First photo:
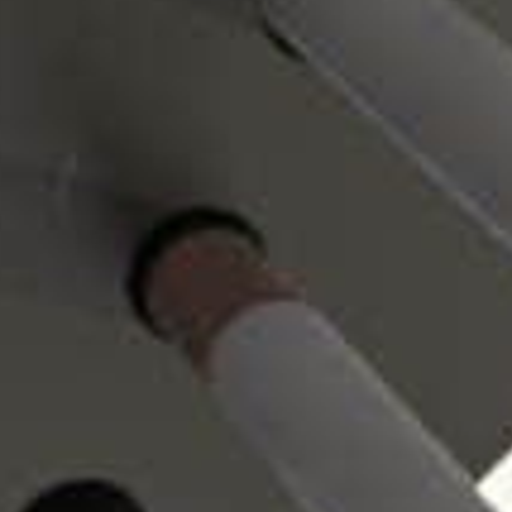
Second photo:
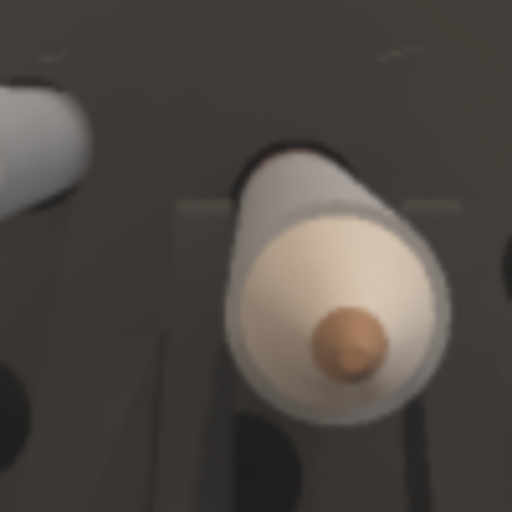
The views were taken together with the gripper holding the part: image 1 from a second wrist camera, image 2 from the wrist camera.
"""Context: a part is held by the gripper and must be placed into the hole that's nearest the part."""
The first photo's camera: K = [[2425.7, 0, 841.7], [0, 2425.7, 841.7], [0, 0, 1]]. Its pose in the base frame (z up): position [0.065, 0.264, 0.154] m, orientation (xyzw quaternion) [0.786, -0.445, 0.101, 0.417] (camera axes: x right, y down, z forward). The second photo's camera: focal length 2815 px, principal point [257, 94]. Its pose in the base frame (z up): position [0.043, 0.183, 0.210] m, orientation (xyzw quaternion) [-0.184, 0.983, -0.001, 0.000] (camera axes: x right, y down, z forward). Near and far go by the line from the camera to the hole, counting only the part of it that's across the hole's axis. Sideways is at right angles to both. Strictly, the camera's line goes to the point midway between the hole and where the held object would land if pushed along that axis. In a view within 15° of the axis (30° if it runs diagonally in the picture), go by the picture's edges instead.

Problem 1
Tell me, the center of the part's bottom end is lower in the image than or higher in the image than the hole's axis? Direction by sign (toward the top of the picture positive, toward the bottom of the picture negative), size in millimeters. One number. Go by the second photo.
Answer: 0.0
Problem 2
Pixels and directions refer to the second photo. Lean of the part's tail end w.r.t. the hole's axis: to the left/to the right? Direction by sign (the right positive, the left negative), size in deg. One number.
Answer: 0
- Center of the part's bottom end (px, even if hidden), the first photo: [203, 282]
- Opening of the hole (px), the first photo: [198, 276]
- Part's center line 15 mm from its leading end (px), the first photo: [302, 396]
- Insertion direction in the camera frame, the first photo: [-0.53, -0.57, 0.63]
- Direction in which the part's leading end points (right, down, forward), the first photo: [-0.53, -0.57, 0.63]
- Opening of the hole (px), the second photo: [297, 206]
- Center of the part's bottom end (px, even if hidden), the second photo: [297, 207]
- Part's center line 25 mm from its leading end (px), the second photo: [303, 224]
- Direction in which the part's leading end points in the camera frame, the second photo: [0.00, 0.00, 1.00]
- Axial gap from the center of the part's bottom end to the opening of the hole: 0.8 mm
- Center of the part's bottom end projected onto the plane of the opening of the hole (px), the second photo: [297, 206]
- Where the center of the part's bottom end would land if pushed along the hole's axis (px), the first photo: [198, 276]
